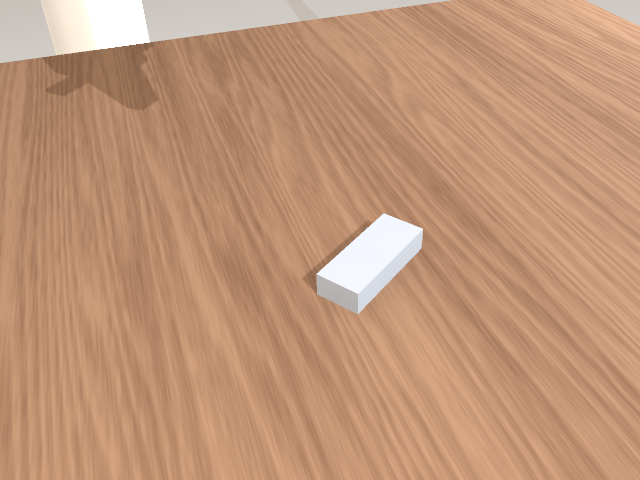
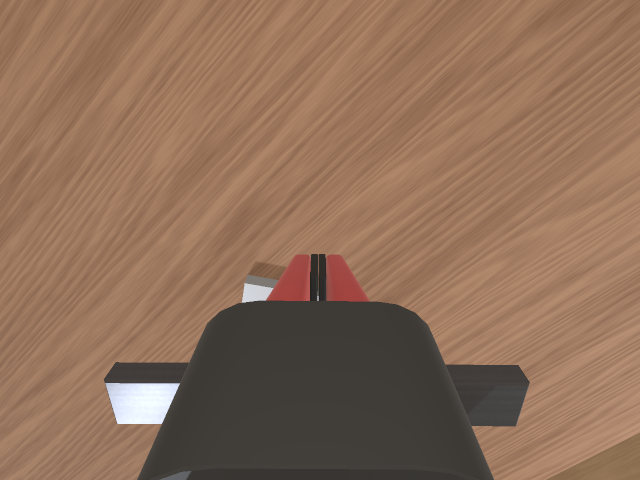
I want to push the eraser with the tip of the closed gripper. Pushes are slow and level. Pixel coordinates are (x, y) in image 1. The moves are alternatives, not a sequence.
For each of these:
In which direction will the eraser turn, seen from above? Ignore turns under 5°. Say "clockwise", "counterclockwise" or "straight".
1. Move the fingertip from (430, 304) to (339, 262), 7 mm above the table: clockwise
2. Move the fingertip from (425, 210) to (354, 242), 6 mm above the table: counterclockwise
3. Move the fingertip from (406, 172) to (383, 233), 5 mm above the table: straight
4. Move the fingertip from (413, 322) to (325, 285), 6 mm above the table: clockwise
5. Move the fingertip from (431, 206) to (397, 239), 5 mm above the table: straight
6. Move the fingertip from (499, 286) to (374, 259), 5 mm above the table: counterclockwise
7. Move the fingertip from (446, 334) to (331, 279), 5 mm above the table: clockwise
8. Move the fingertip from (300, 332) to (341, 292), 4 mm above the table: straight
